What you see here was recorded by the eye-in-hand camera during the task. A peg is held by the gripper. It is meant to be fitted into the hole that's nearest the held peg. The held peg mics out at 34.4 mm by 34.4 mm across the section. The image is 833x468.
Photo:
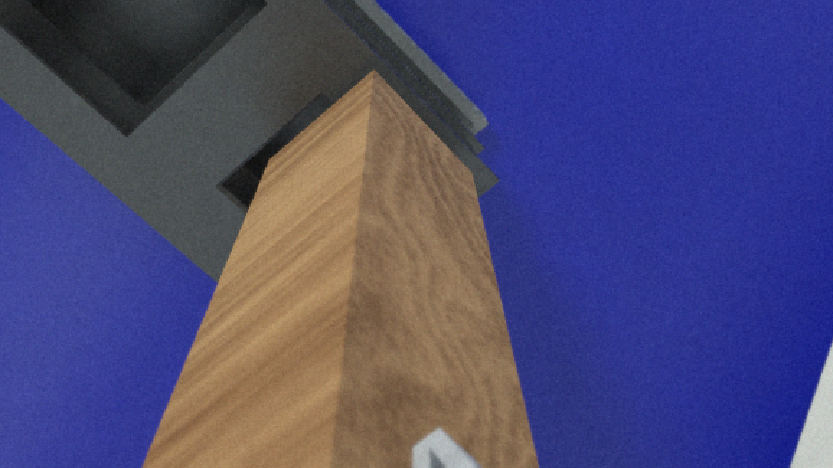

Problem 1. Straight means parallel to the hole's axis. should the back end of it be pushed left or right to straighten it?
right
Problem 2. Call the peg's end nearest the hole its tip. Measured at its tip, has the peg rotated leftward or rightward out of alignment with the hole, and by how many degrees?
Rightward, 5.3°
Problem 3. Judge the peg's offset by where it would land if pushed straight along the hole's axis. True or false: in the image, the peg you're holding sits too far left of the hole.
False
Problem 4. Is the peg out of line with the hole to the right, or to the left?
right
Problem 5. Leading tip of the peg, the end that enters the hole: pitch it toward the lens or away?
Toward the lens
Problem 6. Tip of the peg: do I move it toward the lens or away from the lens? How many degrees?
Toward the lens, 4.0°
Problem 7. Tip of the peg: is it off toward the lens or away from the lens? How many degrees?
Away from the lens, 4.0°
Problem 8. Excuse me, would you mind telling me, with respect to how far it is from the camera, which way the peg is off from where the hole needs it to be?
Too near the camera
